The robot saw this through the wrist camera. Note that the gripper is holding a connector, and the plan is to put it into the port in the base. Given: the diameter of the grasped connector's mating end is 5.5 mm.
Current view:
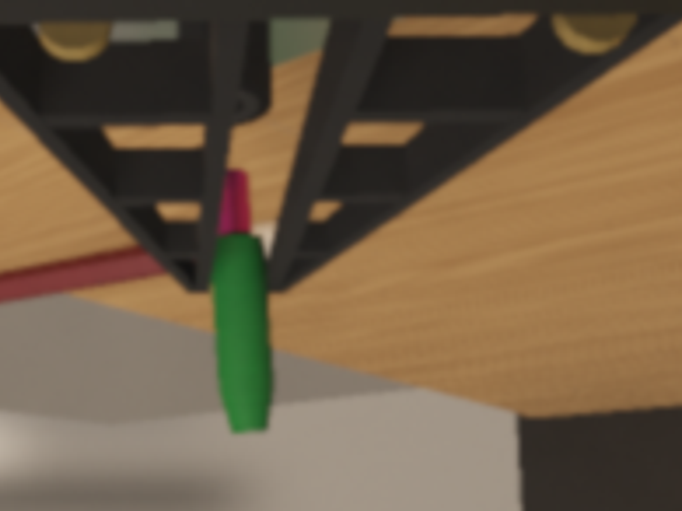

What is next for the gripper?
Swing the connector's back end 3° left and 8° towards the camera, pivoting on its tip. Move the connector 0.9 mm left and 17.7 mm towards the camera. Then slide it straight in.

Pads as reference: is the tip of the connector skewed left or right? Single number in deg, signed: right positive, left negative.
-4

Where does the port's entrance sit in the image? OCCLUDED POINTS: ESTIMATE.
[224, 106]

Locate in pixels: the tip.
[231, 170]

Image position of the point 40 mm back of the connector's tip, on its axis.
[248, 420]

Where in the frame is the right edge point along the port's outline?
[244, 105]

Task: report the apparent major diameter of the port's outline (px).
41 px

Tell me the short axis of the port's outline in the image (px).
19 px

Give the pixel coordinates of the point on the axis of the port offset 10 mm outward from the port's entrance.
[225, 175]

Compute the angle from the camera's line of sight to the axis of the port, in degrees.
63°

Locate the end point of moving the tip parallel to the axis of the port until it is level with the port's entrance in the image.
[231, 159]

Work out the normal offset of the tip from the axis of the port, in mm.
17.7 mm
